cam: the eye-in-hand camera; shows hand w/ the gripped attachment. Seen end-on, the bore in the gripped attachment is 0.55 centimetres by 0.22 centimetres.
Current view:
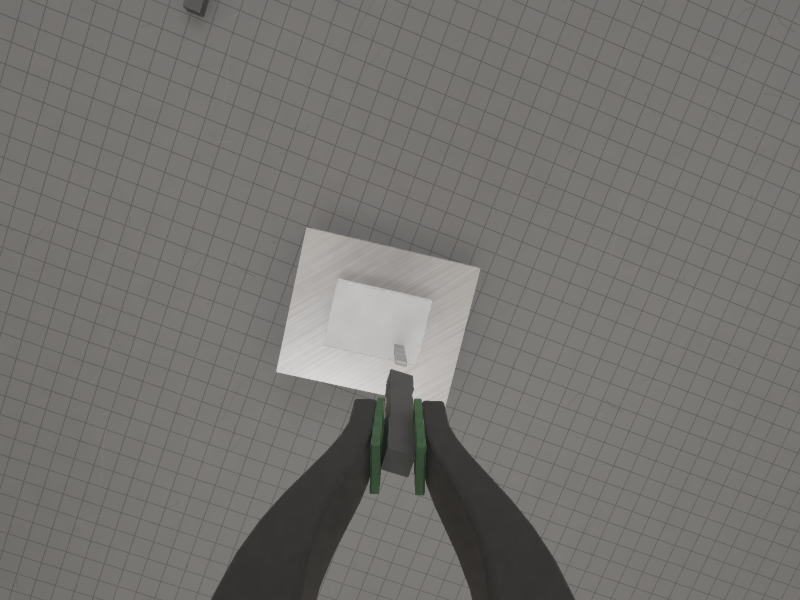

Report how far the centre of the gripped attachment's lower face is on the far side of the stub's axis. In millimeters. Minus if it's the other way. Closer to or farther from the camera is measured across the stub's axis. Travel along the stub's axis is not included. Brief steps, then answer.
Leading end at (399, 378), stub at (401, 363)
Gap along the axis ≈ 24.7 mm
Pushed straight on, it lands at (397, 362)
Its miss has a component of 1.3 px towards the camera
Scale that way ≈ 2.2 px/mm
Offset = 1.3 / 2.2 = 0.6 mm
Answer: -0.6
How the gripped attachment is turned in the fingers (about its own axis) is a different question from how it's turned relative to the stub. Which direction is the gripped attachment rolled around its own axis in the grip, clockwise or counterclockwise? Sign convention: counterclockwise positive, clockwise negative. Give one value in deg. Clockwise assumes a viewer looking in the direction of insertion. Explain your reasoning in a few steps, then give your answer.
Across its leading end, its midline runs from (388, 375) to (411, 382)
Square in the fingers, that would run from (387, 378) to (411, 379)
So it's rolled about 16° clockwise
Answer: -16
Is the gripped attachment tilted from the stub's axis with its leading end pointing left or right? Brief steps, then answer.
Leading end at (399, 378)
50 mm back along its center line: (398, 434)
If it were straight, that would be at (405, 429)
The difference has a component of 7.6 px left
At about 3.44 px/mm, that's 7.6 / 3.44 = 2.2 mm
Its back end leans asin(2.2 / 50) = 3° that way, so its leading end points right
Answer: Right
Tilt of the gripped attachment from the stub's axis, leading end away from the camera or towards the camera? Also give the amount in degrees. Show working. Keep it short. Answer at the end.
If it were straight, the gripped attachment would be seen about 17° from end-on
It's seen about 19° from end-on
Its back end leans 19 - 17 = 2° away from the camera, so its leading end points towards the camera
Answer: Towards, 2 deg
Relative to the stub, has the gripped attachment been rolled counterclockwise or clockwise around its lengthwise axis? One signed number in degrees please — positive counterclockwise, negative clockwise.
-4
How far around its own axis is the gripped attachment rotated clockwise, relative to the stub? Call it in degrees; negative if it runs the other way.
4
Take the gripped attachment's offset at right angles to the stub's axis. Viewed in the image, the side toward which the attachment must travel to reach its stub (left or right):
Right
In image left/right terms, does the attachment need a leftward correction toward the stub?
No
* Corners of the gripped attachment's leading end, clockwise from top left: (390, 368), (413, 375), (408, 389), (386, 382)
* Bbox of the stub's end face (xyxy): [395, 360, 407, 366]
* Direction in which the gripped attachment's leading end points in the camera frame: [0.01, -0.16, 0.99]
